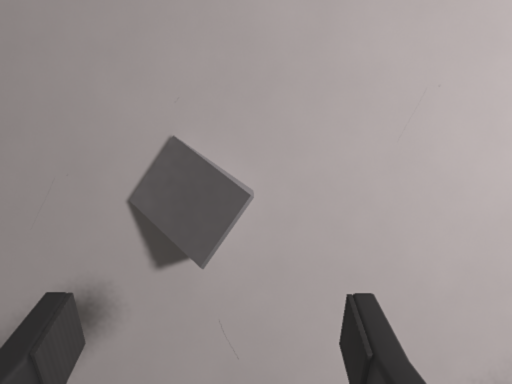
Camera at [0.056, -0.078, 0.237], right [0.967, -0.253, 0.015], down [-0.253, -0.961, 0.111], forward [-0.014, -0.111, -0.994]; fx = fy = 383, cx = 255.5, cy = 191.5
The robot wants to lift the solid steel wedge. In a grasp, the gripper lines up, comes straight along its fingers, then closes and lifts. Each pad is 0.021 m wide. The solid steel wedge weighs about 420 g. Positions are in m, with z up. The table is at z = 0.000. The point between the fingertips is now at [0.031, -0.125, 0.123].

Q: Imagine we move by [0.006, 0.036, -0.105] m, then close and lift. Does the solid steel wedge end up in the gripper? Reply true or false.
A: false
